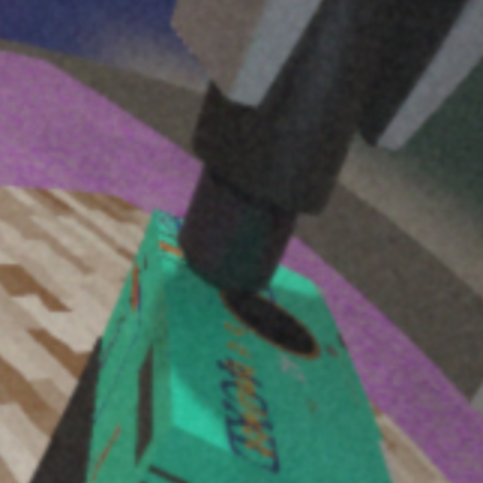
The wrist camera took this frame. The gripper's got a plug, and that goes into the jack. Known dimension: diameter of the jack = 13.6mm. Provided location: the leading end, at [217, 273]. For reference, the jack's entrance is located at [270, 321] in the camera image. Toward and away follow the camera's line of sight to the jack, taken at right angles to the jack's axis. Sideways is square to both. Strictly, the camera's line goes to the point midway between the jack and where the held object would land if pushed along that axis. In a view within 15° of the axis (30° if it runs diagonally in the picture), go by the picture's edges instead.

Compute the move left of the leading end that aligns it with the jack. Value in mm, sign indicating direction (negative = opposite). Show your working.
Leading end at [217, 273], jack at [270, 321]
Gap along the axis ≈ 2.1 mm
Pushed straight in, it lands at [211, 287]
Its miss has a component of 68.5 px left
Scale that way ≈ 7.83 px/mm
Offset = 68.5 / 7.83 = 8.7 mm
Answer: -8.7
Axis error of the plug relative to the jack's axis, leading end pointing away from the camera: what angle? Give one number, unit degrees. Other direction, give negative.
5
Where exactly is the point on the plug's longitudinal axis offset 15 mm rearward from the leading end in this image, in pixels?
[261, 166]
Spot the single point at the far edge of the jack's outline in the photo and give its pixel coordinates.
[275, 306]
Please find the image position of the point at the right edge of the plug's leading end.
[249, 292]
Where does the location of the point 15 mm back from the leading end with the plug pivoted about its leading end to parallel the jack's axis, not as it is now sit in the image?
[263, 164]
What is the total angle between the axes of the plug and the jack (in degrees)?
5
